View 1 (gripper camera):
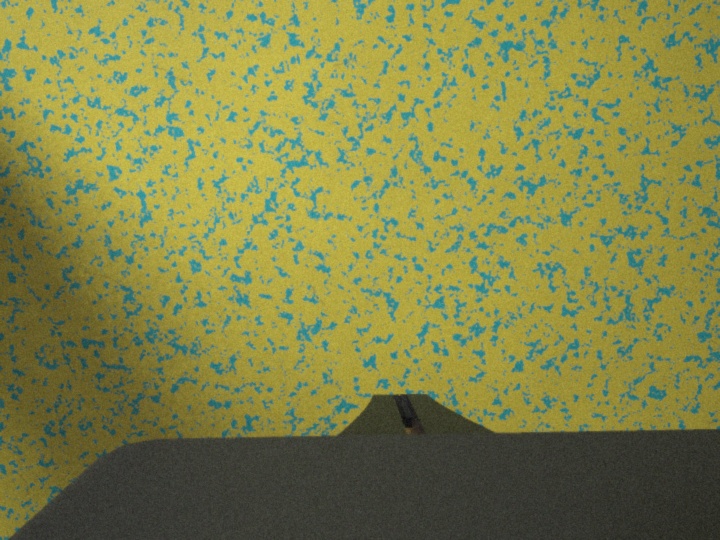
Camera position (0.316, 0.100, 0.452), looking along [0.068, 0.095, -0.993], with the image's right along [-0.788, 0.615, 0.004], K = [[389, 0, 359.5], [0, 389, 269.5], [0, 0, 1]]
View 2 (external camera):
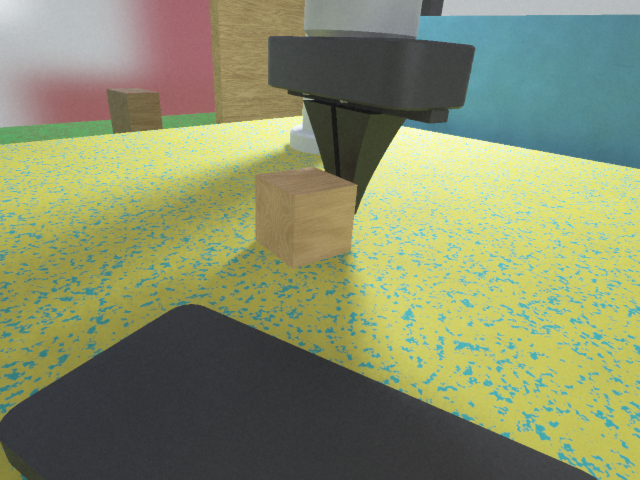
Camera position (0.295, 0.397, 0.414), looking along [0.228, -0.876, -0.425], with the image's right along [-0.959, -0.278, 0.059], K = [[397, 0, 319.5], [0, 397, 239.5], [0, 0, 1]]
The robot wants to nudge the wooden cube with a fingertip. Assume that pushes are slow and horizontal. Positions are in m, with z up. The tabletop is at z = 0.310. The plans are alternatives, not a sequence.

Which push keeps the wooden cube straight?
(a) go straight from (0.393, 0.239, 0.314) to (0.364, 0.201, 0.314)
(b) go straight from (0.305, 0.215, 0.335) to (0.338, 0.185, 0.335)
(a)
